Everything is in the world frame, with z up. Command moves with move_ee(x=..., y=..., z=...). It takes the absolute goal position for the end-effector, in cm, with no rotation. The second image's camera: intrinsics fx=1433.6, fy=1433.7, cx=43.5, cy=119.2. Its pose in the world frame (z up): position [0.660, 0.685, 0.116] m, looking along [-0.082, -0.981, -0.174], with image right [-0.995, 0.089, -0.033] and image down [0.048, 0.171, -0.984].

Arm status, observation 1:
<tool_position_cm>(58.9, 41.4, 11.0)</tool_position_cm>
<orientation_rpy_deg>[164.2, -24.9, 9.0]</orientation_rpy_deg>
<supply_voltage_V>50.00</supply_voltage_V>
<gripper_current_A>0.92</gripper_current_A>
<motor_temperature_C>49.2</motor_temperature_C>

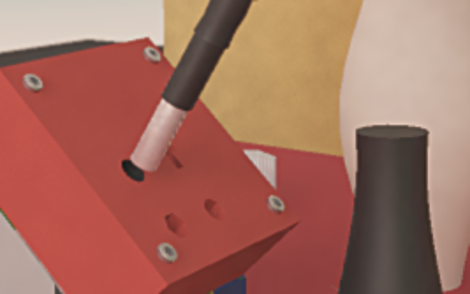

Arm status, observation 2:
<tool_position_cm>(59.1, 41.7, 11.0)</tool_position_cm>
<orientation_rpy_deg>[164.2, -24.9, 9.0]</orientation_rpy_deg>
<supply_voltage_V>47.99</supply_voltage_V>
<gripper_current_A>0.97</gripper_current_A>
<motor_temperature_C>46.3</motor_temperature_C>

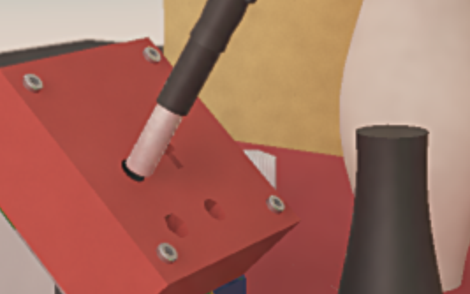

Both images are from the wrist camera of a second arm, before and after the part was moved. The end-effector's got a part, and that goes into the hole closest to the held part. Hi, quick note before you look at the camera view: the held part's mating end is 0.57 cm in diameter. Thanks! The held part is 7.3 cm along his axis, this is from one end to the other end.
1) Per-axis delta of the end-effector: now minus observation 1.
(0.2, 0.3, 0.0)
